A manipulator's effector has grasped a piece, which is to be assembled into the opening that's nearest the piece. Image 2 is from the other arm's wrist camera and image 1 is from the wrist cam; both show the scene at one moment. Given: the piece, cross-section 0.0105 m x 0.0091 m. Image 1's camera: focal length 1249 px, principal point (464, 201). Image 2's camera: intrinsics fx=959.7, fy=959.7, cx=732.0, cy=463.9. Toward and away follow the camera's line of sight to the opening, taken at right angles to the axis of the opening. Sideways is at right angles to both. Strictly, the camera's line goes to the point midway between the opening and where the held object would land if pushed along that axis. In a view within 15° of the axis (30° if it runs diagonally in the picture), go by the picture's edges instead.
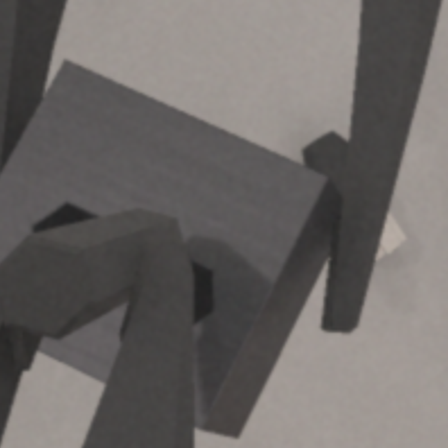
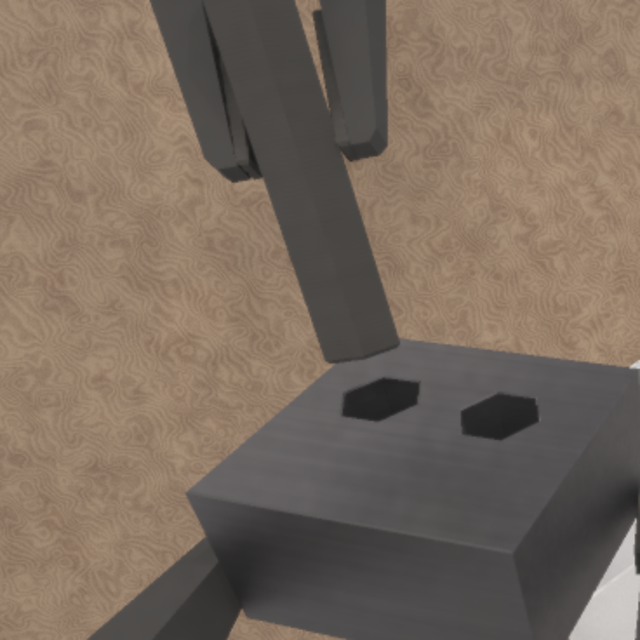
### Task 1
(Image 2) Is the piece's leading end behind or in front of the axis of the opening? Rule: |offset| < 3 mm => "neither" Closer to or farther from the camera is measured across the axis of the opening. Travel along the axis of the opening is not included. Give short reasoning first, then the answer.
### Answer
Image 2: leading end at (364, 352), opening at (380, 397)
Image 1: leading end at (150, 245), opening at (177, 293)
Let g be the gap along the axis, d the offset away from image 2's camera, and s the offset to the right in image 2
s ≈ -0.3 mm
In image 2 it looks 6.0 mm out along the axis: 0.86 g + 0.5 d = 6.0
In image 1 it looks 6.3 mm out along the axis: 0.32 g - 0.68 d + 0.65 s = 6.3
Solving: g = 9.8 mm, d = -4.9 mm
Answer: in front

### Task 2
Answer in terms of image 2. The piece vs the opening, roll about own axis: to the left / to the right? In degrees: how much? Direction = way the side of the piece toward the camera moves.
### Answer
10° right

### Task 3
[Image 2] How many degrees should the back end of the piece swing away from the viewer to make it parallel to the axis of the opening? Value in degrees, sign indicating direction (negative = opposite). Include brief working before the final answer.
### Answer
If it were straight, the piece would be seen about 62° from end-on
It's seen about 80° from end-on
Its back end leans 80 - 62 = 18° away from the viewer, so its leading end points toward the viewer
Answer: -18
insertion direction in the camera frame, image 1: [0.06, 0.24, 0.97]
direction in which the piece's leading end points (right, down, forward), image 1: [-0.04, -0.05, 1.00]
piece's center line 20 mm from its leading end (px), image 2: (312, 191)
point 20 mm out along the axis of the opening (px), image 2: (338, 262)
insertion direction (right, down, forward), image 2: [0.04, 0.79, 0.61]
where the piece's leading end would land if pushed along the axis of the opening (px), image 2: (384, 416)
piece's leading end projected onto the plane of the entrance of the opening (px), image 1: (171, 259)

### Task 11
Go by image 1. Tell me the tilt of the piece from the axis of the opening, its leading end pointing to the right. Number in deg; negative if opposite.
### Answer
-5

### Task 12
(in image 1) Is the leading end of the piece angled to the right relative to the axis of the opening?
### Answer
no

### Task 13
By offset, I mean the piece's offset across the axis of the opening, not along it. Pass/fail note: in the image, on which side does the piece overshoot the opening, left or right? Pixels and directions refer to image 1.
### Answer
Left

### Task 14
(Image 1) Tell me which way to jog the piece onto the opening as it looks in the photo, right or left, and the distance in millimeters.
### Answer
Right, 1.1 millimeters
